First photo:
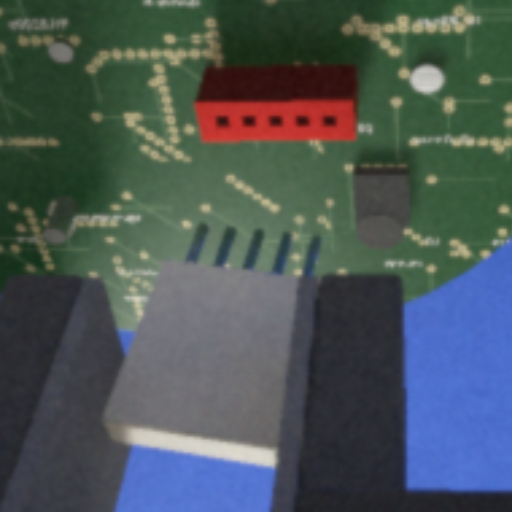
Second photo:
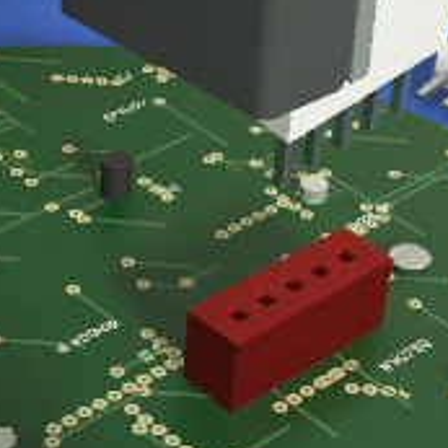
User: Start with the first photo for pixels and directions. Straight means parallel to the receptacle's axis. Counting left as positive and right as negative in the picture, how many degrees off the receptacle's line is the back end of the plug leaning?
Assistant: 6°
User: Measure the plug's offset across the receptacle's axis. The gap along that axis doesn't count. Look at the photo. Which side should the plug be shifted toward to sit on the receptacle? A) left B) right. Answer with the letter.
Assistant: A
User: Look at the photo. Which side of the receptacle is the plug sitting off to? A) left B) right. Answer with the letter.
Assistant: B
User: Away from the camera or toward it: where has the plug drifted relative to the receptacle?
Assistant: Away from it
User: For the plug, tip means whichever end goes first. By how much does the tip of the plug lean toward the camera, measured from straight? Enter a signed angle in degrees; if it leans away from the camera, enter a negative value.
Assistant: 8°
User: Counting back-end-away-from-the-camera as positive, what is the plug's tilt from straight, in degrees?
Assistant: 8 degrees
